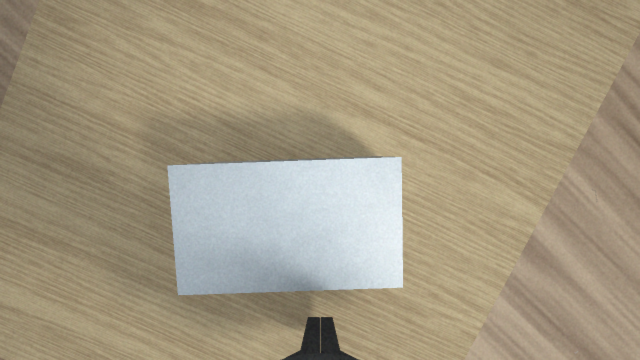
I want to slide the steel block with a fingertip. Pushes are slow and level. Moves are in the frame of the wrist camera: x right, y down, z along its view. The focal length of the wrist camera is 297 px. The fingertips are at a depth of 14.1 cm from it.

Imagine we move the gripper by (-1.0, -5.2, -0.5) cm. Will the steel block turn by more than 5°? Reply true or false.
false

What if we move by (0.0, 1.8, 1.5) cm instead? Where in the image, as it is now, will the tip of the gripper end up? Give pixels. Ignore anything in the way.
(320, 357)
